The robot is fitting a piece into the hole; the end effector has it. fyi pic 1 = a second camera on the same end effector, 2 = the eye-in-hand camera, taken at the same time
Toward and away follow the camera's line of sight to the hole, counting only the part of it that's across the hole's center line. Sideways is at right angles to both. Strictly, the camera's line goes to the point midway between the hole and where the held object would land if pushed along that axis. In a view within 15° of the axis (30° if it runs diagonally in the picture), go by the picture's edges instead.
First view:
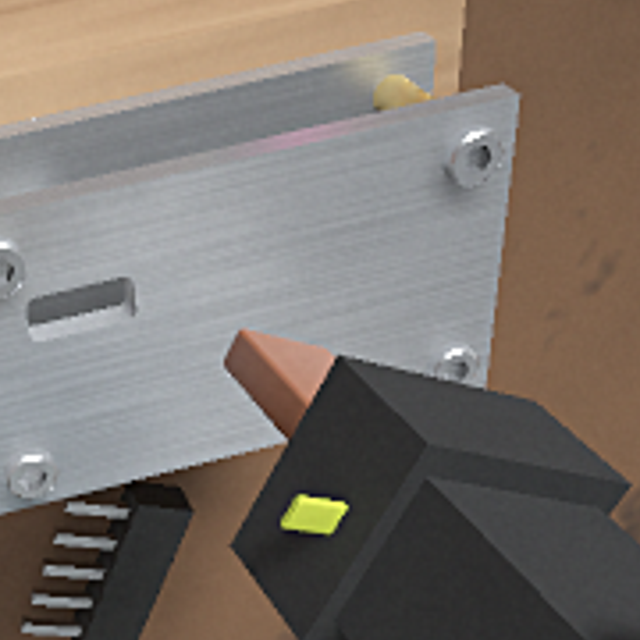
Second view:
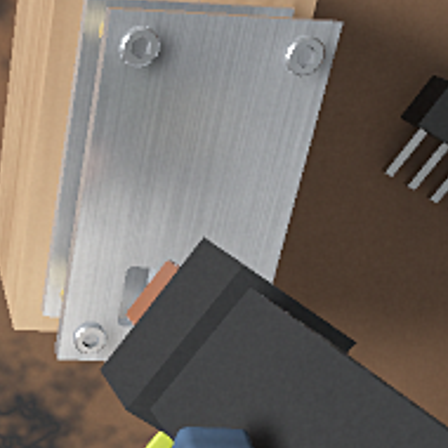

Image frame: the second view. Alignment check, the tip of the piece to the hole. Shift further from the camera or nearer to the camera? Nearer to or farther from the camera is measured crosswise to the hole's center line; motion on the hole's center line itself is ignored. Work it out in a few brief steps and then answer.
The second view: tip at (155, 293), hole at (136, 297)
The first view: tip at (274, 355), hole at (81, 309)
Let g be the gap along the axis, d the offset away from the second view's camera, and s the offset to the right in the second view
s ≈ 3.2 mm
In the second view it looks 0.9 mm out along the axis: 0.48 g + 0.88 d - 0.02 s = 0.9
In the first view it looks 13.8 mm across the axis (right is positive): -0.95 d + 0.3 s = 13.8
Solving: g = 26.8 mm, d = -13.5 mm
So: Further
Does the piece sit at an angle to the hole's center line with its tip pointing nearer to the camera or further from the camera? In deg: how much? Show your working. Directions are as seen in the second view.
Tip at (155, 293)
30 mm back along its center line: (233, 369)
If it were straight, that would be at (217, 390)
The difference has a component of 10.7 px nearer to the camera
At about 6.59 px/mm, that's 10.7 / 6.59 = 1.6 mm
Its back end leans asin(1.6 / 30) = 3° that way, so its tip points further from the camera
So: 3° further
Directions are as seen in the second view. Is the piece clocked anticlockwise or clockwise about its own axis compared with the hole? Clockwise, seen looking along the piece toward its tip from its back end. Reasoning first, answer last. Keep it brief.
Across its tip, its midline runs from (135, 319) to (176, 266)
Matched to the hole, that would run from (150, 324) to (160, 261)
So it's rolled about 30° clockwise
So: Clockwise
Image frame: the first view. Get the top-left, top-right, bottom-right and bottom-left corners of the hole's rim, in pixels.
(24, 300), (133, 274), (137, 318), (31, 344)
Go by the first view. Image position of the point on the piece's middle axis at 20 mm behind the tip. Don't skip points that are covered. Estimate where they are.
(385, 474)
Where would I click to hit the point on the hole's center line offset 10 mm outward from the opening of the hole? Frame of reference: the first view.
(105, 352)
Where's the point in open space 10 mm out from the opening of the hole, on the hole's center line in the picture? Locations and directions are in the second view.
(149, 320)
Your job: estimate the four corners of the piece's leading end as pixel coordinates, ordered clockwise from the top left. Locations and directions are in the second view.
(167, 259), (186, 272), (144, 325), (125, 313)
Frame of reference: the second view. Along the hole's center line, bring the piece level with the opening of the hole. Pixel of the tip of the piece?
(118, 234)
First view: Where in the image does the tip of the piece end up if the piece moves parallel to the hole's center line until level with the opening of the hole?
(185, 238)
